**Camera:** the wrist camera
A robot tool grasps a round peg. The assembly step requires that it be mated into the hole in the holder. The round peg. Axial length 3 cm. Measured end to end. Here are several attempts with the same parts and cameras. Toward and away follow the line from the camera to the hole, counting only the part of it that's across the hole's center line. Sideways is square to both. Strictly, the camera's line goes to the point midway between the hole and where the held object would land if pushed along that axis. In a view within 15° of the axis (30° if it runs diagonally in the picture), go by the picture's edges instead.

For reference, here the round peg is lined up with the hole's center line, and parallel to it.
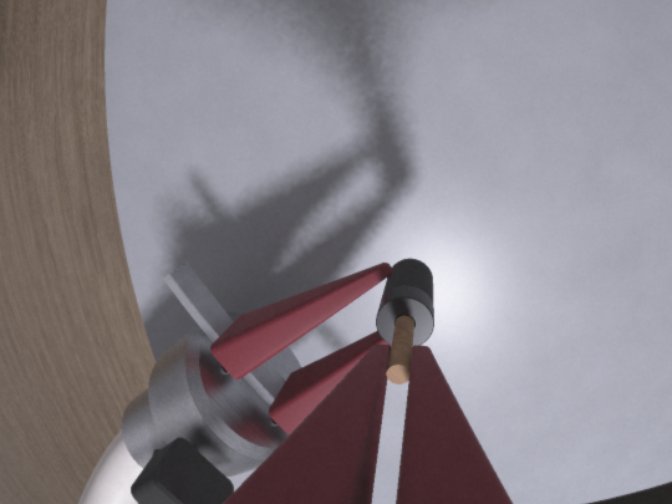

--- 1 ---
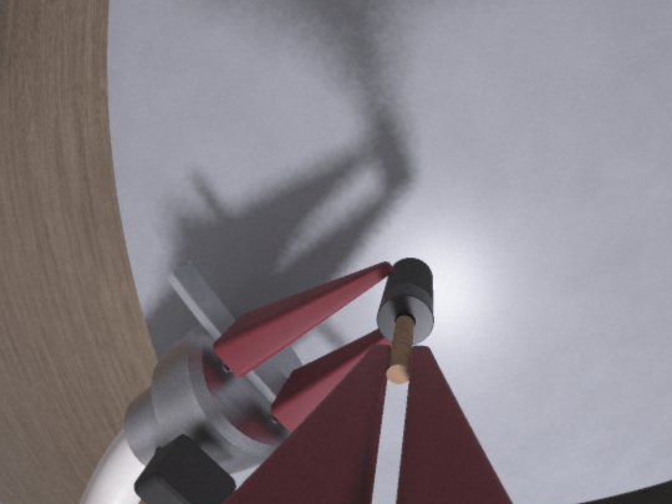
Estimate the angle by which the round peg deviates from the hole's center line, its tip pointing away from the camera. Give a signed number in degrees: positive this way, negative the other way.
0

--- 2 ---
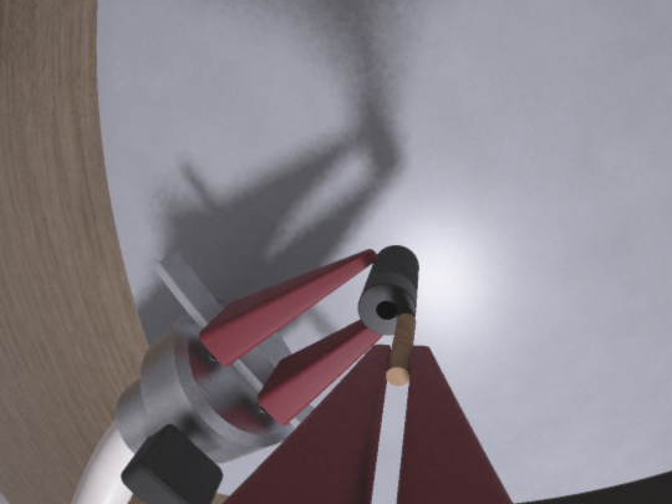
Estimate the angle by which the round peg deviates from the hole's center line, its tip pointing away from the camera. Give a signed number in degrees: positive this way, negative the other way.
-2

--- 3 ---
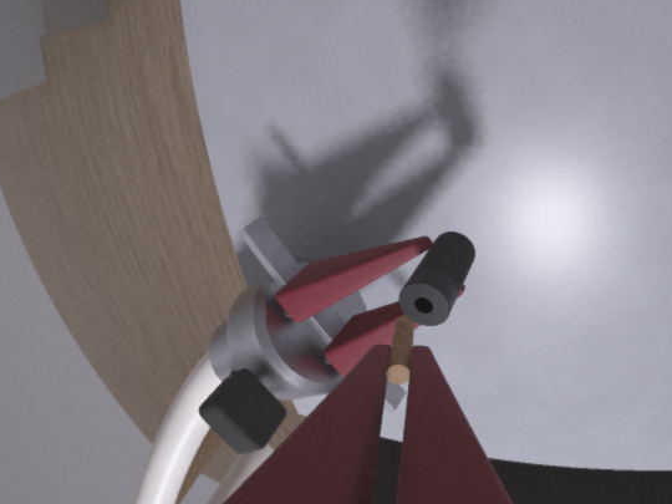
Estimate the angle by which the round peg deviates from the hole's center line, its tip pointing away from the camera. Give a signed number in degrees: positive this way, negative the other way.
19

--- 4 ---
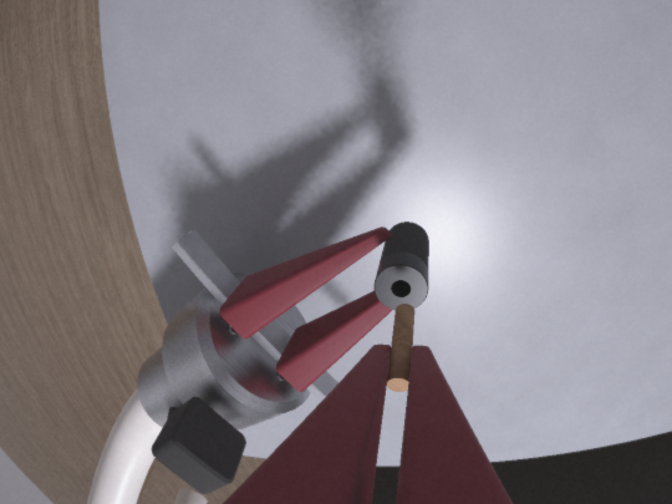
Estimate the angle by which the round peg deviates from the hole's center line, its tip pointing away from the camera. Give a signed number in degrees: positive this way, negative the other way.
-9

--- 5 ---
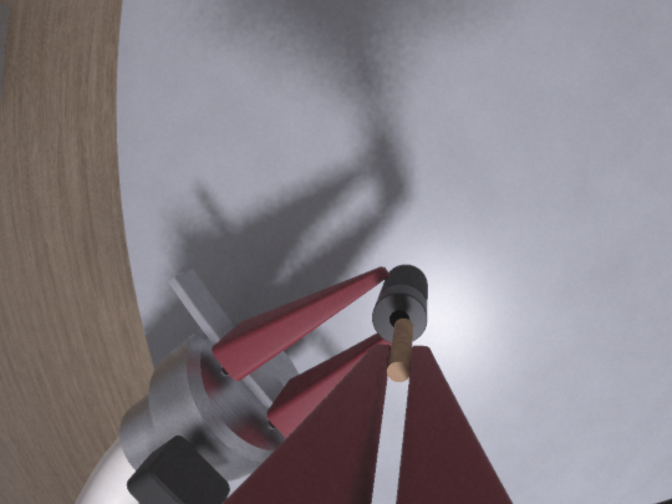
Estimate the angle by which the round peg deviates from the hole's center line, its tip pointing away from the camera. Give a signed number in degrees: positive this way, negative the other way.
-1

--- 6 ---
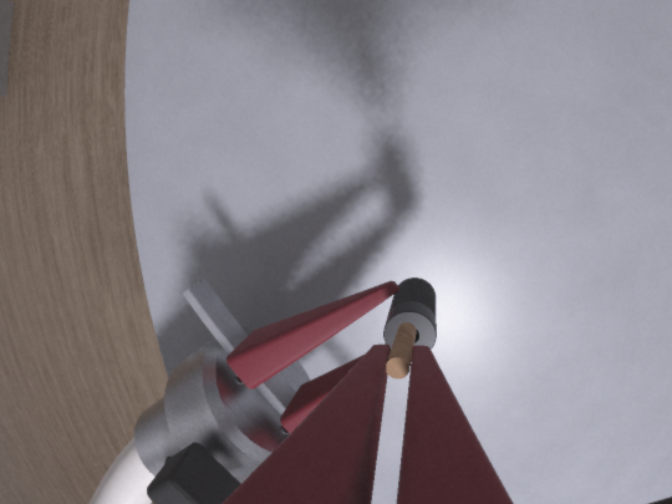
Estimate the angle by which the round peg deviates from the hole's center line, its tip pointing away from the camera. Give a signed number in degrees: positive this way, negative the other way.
5

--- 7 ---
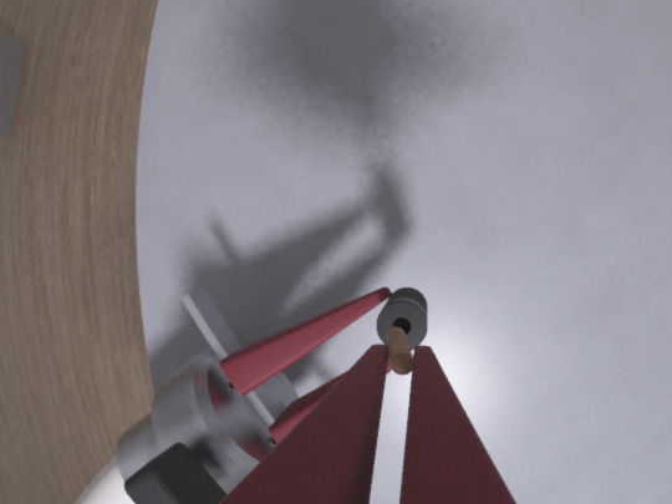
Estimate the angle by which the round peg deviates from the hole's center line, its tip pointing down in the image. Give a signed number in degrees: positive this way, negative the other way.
0
